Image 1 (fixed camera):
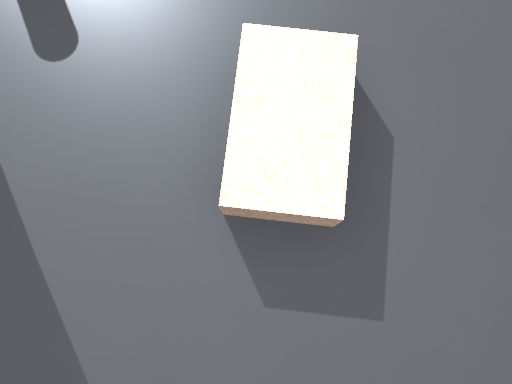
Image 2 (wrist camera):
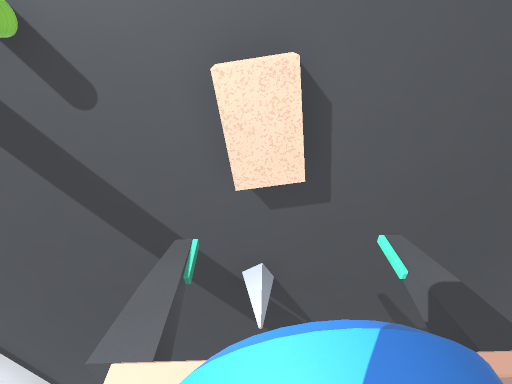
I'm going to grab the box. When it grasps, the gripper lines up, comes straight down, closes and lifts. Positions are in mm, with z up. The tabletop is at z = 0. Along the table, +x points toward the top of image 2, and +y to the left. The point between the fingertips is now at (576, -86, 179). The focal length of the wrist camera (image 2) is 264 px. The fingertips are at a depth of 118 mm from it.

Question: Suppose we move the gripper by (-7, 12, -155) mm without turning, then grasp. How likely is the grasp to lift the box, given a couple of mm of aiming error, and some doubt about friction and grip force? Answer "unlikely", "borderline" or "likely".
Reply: unlikely

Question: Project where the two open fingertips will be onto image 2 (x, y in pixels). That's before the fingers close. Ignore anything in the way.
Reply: (212, 136) and (296, 135)

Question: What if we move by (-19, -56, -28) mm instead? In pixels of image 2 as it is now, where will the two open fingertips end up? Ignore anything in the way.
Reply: (307, 231) and (444, 228)

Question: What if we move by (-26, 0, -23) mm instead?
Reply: (210, 248) and (349, 245)

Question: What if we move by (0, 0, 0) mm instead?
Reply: (199, 241) and (377, 238)

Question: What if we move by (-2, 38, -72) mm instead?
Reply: (160, 172) and (278, 170)
